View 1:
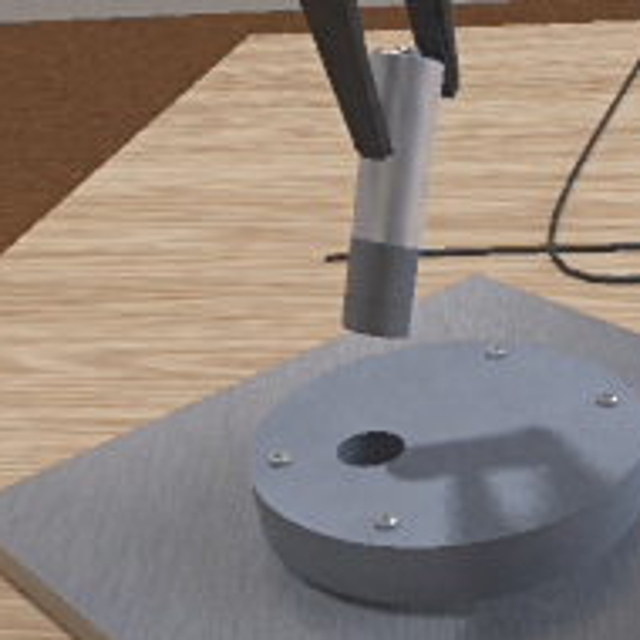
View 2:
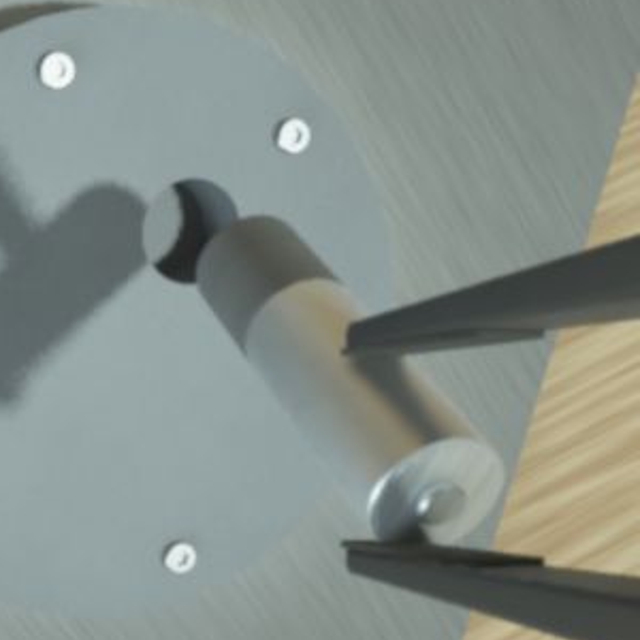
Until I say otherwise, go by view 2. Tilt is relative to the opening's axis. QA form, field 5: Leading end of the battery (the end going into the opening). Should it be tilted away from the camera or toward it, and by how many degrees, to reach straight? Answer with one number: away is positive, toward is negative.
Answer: 2°
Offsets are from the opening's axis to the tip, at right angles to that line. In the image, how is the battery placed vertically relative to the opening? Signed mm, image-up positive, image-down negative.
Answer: -3.2 mm
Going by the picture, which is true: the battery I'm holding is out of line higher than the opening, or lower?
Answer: lower
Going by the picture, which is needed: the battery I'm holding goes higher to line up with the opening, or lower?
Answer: higher
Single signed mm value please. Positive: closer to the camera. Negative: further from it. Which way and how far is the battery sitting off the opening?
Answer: 3.4
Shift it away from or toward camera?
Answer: Away
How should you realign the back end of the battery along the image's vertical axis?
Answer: Tilt it up
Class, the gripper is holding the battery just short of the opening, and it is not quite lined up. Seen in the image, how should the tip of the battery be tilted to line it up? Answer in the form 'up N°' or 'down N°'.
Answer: down 23°
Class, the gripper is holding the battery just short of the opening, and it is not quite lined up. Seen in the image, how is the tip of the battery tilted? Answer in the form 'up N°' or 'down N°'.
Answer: up 23°
